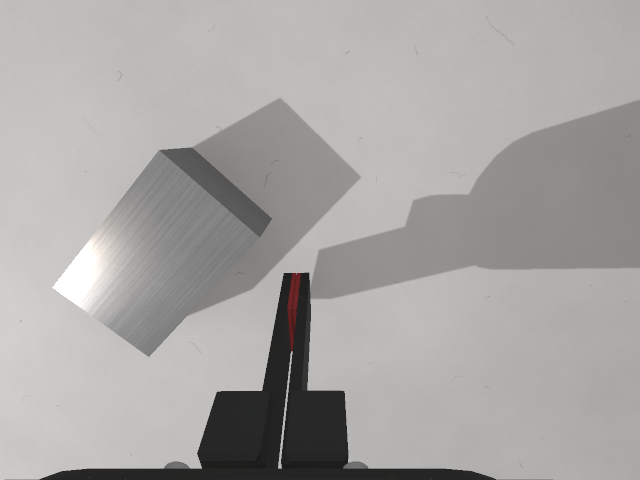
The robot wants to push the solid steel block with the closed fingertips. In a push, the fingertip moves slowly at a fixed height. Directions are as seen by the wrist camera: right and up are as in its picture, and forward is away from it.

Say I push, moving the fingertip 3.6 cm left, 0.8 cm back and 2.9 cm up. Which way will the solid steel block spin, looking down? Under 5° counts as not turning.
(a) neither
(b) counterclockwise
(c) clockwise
b
